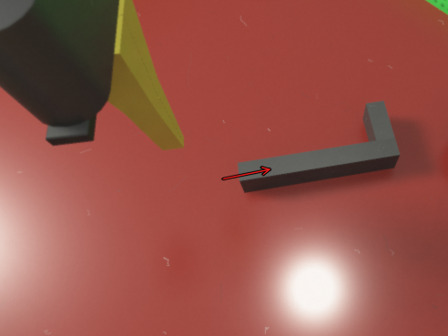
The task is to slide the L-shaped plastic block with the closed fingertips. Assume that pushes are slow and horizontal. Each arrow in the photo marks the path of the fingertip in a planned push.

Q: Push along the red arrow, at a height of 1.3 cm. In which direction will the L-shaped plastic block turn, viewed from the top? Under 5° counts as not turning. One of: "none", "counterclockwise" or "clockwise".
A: none

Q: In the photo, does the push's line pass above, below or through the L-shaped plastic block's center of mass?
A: Through it

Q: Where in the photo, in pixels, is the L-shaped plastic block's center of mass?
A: (332, 156)

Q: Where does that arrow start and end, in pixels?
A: From (222, 178) to (269, 169)
